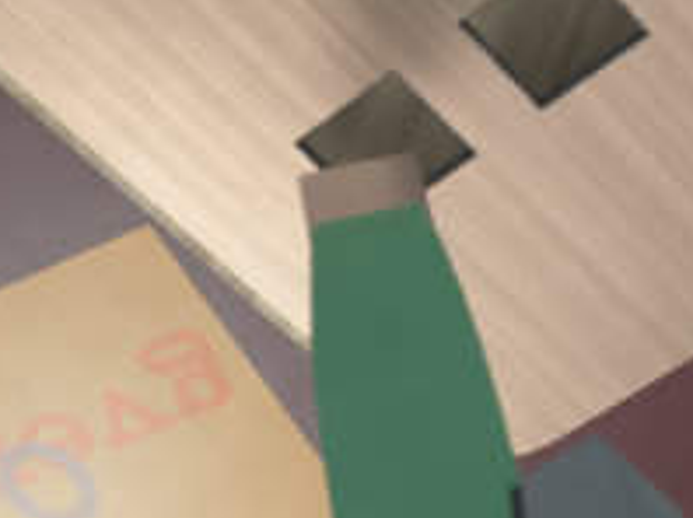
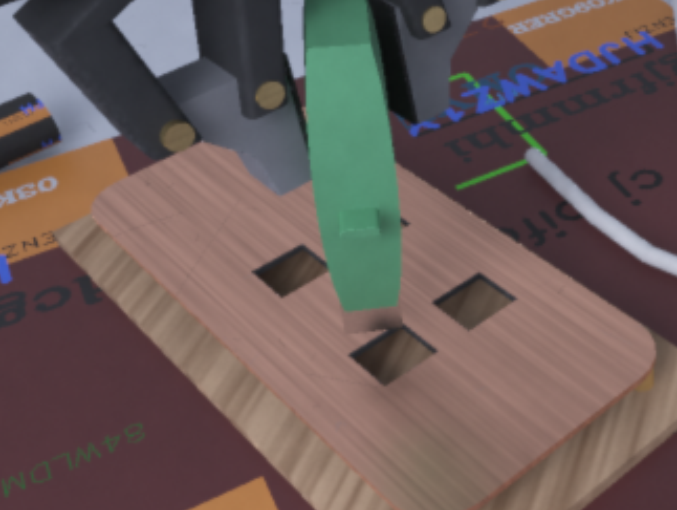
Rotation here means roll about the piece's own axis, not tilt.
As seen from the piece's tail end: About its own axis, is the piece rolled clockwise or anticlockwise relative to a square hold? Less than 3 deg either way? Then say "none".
clockwise
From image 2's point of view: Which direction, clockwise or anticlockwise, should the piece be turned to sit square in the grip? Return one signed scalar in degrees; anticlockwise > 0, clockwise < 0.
31.6
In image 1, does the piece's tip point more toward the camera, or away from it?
away
